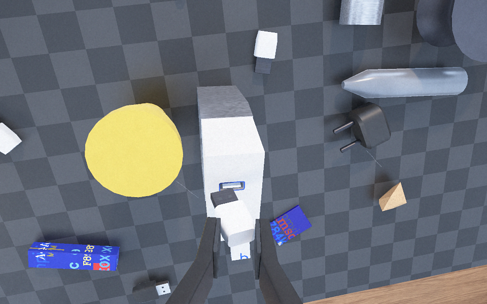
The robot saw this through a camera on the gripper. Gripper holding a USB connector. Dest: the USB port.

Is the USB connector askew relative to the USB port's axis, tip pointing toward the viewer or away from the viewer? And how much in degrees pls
Toward, 2 degrees
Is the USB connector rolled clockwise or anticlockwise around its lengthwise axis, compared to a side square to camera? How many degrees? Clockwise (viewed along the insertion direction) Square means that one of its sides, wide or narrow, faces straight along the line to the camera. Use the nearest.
Clockwise, 17 degrees
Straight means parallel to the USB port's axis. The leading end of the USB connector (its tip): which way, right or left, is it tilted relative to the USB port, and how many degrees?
Left, 12°
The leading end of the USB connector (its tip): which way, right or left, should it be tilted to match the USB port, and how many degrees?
Right, 12°
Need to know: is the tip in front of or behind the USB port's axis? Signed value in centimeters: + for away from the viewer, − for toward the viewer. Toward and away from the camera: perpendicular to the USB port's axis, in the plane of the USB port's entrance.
0.0
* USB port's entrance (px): [231, 186]
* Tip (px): [221, 193]
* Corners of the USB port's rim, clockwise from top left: [220, 183], [243, 181], [243, 189], [220, 190]
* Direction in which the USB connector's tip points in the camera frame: [-0.35, -0.57, 0.74]
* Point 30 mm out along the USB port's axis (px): [240, 230]
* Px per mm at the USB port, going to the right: 1.9
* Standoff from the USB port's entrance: 0.4 cm
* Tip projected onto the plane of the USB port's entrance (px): [220, 188]
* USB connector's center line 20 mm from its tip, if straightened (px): [225, 222]
